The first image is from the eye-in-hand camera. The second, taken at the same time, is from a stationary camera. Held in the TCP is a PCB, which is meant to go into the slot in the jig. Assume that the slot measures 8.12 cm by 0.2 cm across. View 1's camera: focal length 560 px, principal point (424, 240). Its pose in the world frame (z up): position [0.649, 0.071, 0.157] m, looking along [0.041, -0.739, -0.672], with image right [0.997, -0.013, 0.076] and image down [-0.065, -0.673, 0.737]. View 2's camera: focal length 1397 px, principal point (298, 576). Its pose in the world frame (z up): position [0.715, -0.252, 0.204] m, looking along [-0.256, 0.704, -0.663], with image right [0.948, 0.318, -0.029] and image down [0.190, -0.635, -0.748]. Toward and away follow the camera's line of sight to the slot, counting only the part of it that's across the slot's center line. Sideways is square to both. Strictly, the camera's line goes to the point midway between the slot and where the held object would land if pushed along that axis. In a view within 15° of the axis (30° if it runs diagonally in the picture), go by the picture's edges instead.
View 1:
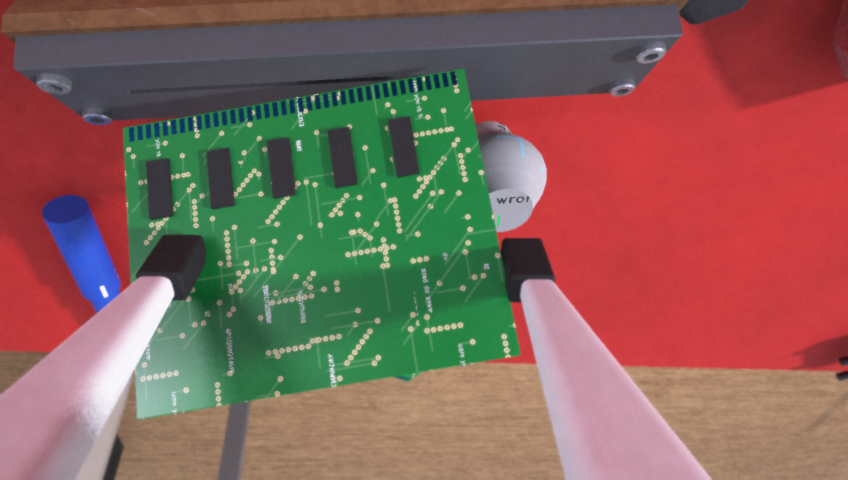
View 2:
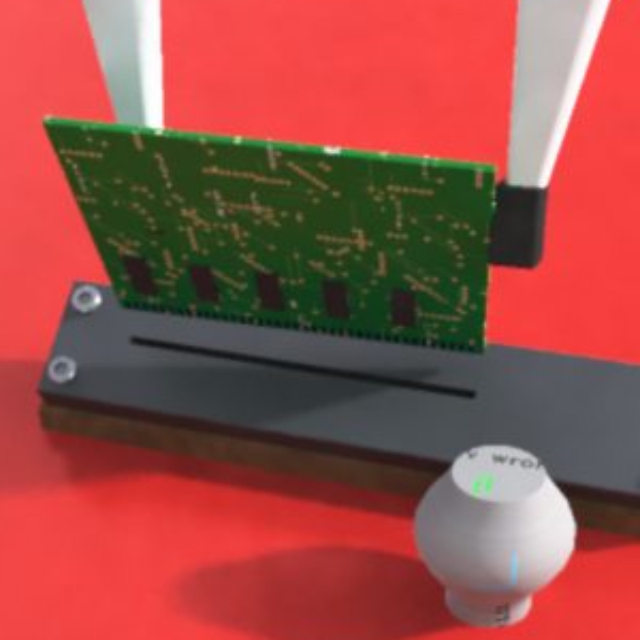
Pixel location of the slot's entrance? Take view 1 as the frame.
(295, 83)
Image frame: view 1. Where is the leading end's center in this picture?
(293, 99)
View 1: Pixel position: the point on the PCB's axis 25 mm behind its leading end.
(306, 200)
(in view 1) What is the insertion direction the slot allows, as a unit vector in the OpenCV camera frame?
[-0.07, -0.98, 0.19]
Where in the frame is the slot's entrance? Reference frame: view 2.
(296, 366)
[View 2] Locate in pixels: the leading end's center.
(299, 328)
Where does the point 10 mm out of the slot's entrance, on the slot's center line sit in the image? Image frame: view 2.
(287, 345)
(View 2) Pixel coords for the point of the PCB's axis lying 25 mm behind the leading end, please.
(288, 268)
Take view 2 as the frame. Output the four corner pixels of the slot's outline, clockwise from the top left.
(136, 336), (469, 390), (467, 398), (133, 344)
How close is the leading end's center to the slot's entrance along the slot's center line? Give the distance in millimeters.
7 mm
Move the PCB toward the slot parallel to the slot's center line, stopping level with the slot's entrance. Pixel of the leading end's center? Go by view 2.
(305, 343)
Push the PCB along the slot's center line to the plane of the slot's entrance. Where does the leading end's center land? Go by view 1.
(293, 71)
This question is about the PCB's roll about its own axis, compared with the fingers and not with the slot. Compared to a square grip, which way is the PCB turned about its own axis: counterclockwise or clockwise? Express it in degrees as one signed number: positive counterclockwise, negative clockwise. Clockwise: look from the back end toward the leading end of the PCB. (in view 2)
4
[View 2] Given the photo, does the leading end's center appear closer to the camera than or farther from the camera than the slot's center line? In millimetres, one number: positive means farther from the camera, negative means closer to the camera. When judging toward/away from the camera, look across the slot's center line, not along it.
4
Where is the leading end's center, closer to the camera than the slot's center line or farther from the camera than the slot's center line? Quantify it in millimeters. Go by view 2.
4 mm farther
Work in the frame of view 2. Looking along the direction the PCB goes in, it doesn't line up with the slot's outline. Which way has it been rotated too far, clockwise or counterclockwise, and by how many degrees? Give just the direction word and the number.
counterclockwise 4
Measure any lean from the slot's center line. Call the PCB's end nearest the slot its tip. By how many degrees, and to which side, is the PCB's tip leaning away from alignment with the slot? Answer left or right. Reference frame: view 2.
5 degrees, left
